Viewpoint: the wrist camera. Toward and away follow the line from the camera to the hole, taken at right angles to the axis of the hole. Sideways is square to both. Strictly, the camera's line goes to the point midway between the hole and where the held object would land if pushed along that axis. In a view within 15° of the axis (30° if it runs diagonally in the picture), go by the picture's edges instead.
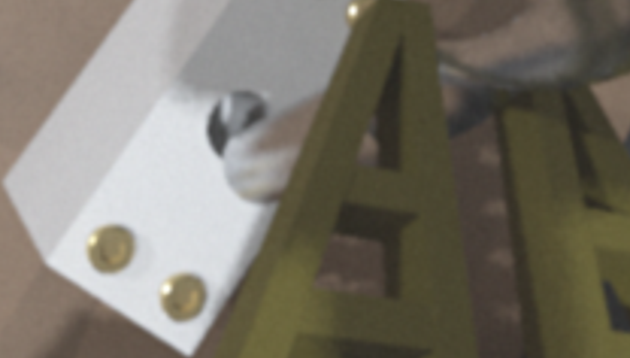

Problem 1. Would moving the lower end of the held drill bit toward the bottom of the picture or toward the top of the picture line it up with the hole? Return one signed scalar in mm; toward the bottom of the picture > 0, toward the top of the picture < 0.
-3.3

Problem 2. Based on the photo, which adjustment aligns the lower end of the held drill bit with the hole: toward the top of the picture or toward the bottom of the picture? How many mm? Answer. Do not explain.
up, 3.3 mm

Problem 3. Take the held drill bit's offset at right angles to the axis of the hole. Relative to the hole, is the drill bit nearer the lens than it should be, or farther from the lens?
Nearer

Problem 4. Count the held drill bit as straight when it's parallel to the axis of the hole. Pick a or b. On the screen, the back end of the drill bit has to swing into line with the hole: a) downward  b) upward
a

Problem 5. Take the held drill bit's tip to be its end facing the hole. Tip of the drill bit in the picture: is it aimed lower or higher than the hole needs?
lower
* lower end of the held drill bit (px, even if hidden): (256, 166)
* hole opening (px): (241, 127)
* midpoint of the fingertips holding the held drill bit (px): (459, 31)
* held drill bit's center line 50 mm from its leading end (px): (488, 62)
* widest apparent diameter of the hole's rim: 75 px
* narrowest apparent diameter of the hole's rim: 69 px
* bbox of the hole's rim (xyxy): [206, 90, 276, 165]
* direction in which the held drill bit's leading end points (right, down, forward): [-0.39, 0.36, 0.85]
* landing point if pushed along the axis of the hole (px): (225, 149)
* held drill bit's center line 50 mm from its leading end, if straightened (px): (470, 290)
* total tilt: 20 degrees
